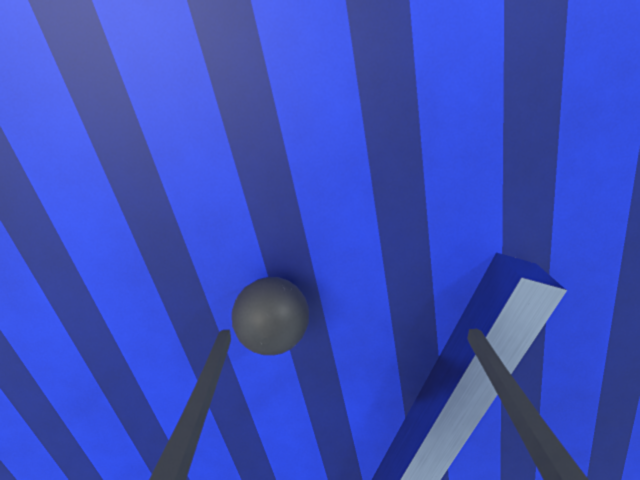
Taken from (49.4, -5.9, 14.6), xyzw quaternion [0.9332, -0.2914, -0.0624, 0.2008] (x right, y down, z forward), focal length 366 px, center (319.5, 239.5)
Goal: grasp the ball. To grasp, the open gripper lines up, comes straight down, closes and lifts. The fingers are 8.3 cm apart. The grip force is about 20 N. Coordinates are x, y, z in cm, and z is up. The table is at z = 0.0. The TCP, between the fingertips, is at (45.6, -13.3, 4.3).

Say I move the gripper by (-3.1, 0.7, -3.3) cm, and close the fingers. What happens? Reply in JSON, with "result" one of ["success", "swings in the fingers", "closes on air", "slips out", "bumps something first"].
{"result": "success"}

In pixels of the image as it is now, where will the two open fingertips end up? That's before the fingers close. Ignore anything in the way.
(184, 308) and (371, 307)

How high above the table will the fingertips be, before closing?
1.0 cm

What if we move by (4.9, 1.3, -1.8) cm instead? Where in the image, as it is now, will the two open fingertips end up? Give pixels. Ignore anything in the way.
(325, 212) and (562, 211)

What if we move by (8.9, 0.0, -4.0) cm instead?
(426, 164) and (638, 163)

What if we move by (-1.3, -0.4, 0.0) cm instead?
(210, 358) and (440, 357)

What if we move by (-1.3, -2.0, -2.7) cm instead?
(252, 337) and (439, 337)

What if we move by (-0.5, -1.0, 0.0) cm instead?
(237, 359) and (466, 358)

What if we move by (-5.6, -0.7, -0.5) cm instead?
(138, 401) and (344, 400)

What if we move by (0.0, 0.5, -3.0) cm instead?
(238, 279) and (436, 279)

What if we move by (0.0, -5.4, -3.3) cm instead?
(319, 365) and (491, 364)
